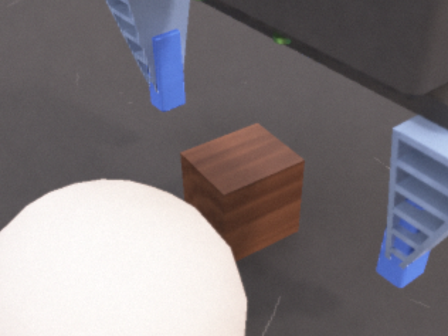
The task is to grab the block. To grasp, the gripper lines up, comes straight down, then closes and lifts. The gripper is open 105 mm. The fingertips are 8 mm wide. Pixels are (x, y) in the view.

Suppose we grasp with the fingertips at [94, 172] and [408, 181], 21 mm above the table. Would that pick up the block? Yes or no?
Yes
